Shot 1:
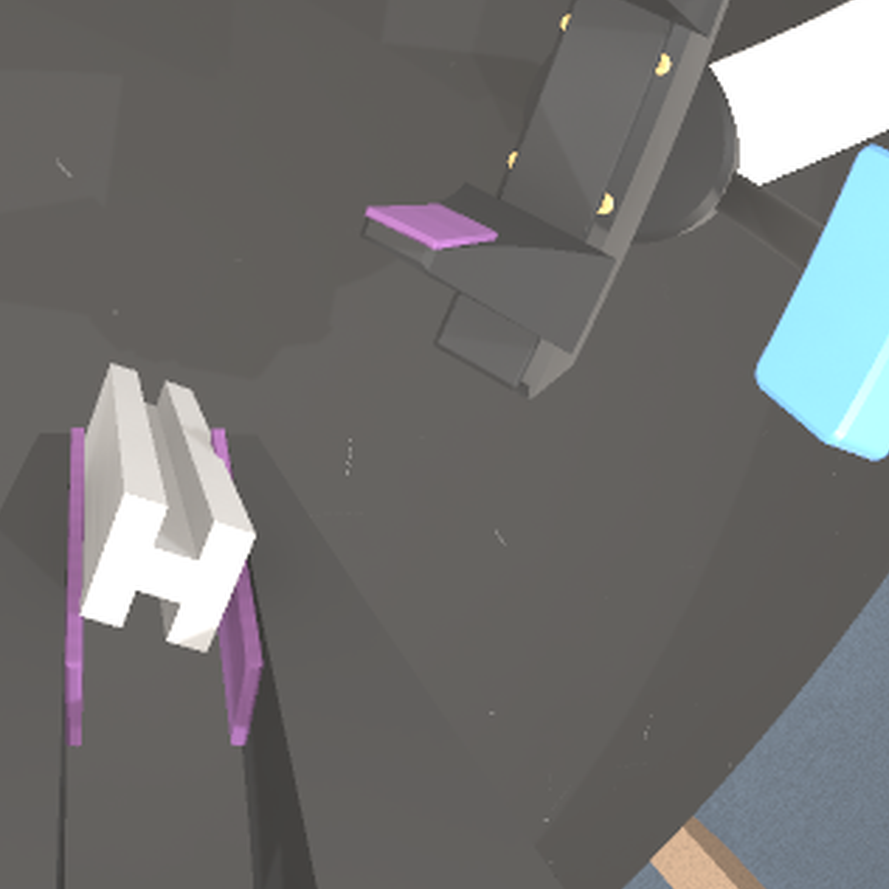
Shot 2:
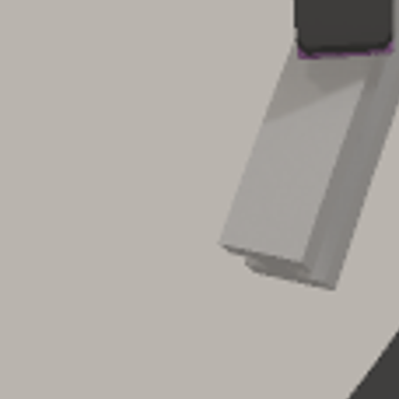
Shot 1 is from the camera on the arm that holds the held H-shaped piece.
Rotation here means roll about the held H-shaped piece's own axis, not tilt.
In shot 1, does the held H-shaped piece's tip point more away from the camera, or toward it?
Away
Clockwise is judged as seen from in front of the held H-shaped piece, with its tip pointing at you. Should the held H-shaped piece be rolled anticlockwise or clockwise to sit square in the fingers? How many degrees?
18° clockwise
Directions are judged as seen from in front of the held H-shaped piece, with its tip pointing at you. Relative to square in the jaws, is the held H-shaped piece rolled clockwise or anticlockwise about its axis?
Anticlockwise
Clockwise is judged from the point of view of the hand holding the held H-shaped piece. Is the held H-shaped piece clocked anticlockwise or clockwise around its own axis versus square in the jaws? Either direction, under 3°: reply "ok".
Clockwise
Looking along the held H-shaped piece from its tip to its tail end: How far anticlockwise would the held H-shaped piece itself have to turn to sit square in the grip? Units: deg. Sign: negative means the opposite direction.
-18
